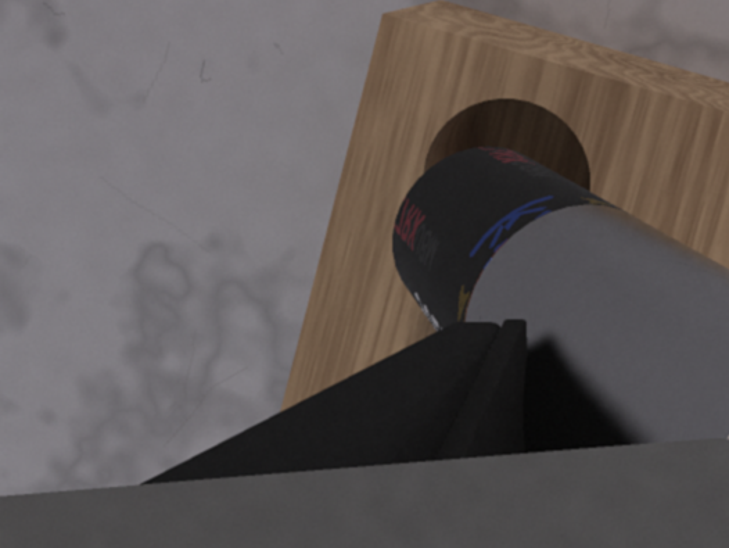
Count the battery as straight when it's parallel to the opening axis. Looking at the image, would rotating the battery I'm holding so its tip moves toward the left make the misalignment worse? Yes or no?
Yes
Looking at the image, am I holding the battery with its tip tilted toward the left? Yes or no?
Yes
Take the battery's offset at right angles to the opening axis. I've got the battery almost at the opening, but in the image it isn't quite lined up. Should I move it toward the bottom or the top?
top
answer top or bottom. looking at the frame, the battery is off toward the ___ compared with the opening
bottom
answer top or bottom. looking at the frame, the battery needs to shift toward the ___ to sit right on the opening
top
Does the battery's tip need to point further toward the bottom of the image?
No
